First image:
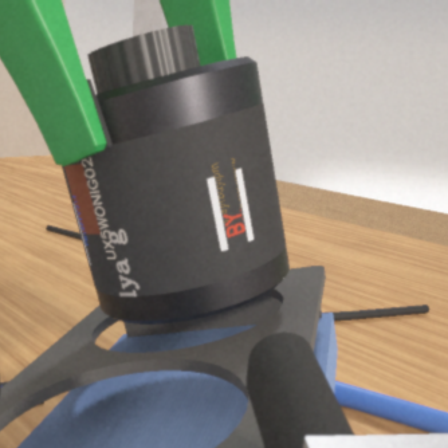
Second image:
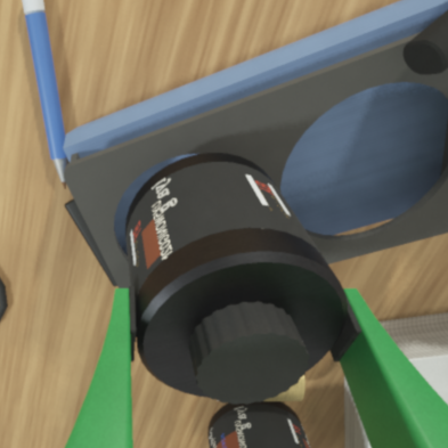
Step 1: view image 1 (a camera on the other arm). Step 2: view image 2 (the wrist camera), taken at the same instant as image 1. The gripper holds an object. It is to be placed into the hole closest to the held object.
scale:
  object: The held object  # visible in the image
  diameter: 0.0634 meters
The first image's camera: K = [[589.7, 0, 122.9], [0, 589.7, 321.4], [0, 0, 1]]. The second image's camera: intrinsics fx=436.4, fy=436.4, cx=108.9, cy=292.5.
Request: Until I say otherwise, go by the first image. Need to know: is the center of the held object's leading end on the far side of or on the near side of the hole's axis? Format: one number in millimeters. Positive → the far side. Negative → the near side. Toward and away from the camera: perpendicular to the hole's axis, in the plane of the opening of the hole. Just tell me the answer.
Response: -6.8
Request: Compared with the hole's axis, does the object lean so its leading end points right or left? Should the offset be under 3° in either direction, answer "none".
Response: none
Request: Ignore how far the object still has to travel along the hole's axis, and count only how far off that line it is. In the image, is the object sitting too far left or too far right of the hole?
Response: Right
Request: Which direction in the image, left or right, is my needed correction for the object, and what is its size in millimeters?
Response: Left, 4.6 mm
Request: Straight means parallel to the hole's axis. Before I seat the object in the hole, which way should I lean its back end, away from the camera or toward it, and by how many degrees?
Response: Away from the camera, by 2 degrees.
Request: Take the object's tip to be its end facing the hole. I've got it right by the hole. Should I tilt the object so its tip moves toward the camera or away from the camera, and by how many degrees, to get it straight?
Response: Tip toward the camera, 2°
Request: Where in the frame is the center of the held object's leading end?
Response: (193, 288)
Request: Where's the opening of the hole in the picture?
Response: (185, 314)
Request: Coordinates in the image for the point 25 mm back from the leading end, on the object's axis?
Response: (177, 215)
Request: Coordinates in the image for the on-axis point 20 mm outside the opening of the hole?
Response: (173, 259)
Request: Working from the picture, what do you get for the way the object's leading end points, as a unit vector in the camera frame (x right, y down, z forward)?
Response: [0.24, 0.92, 0.32]
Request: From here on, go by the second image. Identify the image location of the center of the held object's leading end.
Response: (200, 223)
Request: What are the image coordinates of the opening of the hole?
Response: (189, 226)
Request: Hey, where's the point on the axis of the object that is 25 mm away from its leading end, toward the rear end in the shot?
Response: (213, 260)
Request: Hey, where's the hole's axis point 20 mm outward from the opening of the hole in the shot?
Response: (195, 253)
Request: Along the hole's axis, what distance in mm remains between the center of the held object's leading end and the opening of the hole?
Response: 10.2 mm
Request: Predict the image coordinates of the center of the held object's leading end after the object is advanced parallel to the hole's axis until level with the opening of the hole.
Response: (197, 210)
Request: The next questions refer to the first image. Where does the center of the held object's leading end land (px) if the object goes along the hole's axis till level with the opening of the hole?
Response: (199, 317)
